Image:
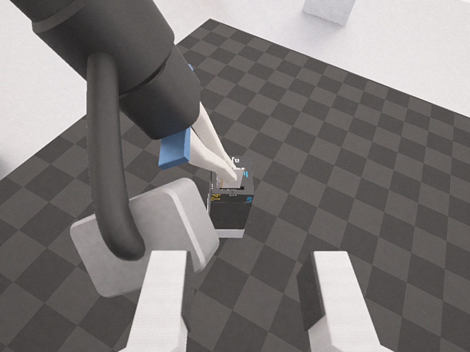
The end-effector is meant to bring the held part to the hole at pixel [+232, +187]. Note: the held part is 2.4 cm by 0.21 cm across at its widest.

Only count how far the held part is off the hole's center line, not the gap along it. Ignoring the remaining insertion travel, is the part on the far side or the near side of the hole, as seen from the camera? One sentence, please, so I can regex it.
It is on the near side.

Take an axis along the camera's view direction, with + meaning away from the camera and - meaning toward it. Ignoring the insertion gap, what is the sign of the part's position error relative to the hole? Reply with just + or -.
-

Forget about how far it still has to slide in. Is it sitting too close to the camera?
Yes

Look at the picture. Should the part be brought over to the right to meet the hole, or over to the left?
right
